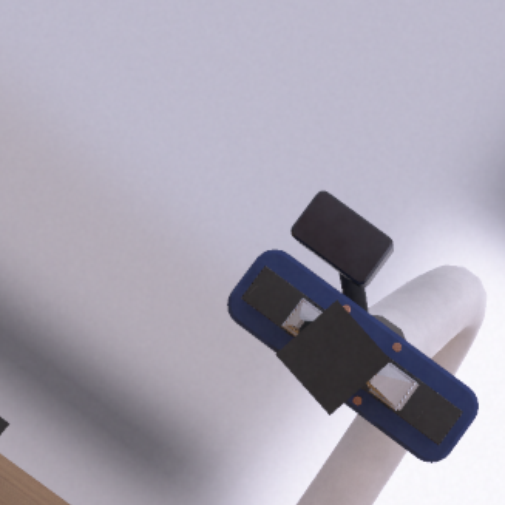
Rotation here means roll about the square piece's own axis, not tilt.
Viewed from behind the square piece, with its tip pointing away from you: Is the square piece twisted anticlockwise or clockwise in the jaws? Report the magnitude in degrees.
anticlockwise, 12°
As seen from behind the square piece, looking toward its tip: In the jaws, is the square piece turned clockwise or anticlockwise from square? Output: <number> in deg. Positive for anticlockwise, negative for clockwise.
12
